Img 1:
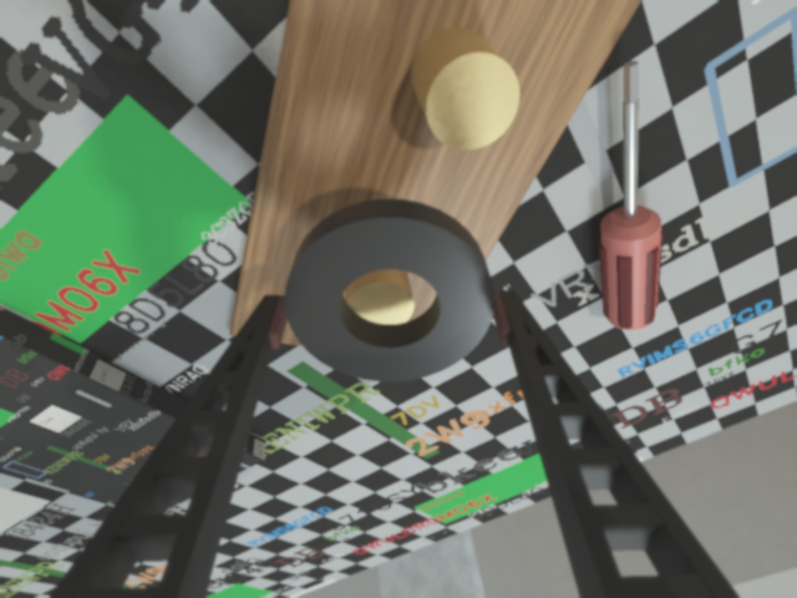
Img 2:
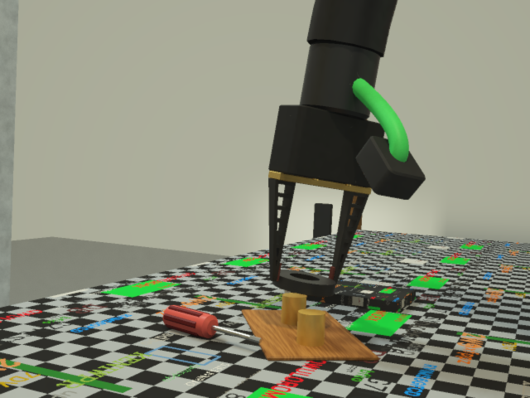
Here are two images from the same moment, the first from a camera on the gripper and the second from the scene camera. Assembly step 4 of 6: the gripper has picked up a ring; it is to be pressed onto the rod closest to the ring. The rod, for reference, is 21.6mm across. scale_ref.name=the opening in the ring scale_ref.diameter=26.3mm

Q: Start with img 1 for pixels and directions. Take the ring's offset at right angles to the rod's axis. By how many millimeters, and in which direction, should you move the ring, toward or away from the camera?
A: 16 mm away from the camera
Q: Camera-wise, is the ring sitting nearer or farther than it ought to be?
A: nearer
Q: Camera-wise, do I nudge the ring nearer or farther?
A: farther
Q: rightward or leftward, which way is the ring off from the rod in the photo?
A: rightward
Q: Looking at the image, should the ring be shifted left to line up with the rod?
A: Yes
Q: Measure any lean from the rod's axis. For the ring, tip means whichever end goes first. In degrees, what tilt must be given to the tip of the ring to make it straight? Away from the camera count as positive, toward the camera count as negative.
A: -5°
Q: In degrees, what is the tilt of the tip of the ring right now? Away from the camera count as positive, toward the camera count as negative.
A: +5°
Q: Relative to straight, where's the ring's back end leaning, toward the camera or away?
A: It's leaning toward the camera.
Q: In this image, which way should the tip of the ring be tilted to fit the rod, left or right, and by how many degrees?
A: Left, 5 degrees
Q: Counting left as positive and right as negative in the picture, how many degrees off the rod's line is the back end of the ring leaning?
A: 5°
